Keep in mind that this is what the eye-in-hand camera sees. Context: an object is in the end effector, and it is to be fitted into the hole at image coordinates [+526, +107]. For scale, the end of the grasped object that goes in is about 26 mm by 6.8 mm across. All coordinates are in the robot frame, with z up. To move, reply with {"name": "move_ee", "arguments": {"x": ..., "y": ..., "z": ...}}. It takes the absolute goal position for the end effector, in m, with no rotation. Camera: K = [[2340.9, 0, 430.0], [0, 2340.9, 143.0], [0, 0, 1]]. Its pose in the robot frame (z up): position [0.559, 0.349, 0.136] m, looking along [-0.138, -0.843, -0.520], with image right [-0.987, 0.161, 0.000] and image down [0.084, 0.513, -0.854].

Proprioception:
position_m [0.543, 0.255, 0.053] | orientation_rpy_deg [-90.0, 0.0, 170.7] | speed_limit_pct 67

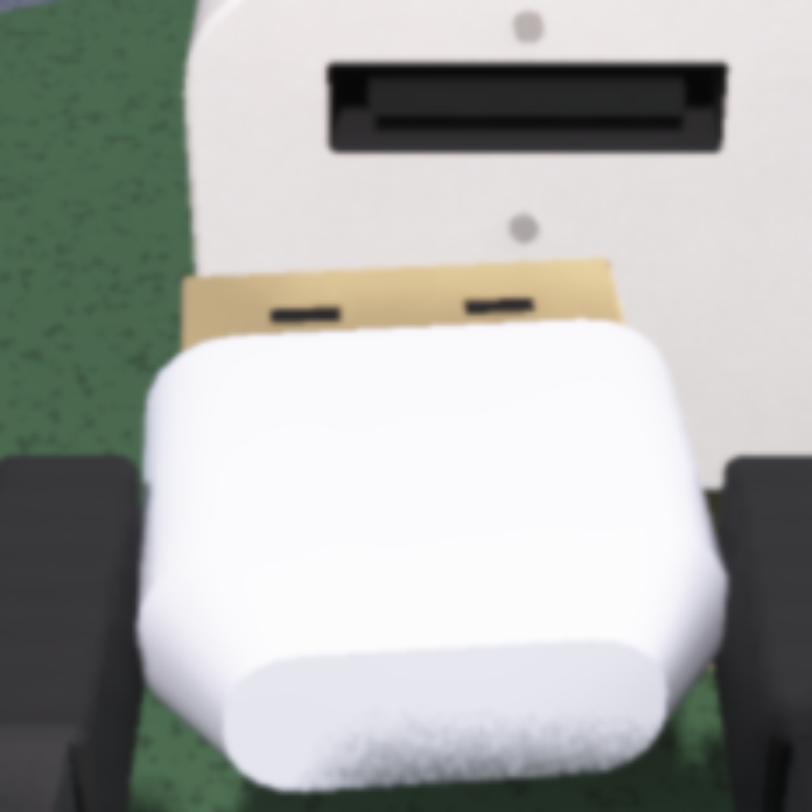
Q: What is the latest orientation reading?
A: [-90.0, 0.0, 170.7]
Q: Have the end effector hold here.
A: {"name": "move_ee", "arguments": {"x": 0.543, "y": 0.255, "z": 0.053}}
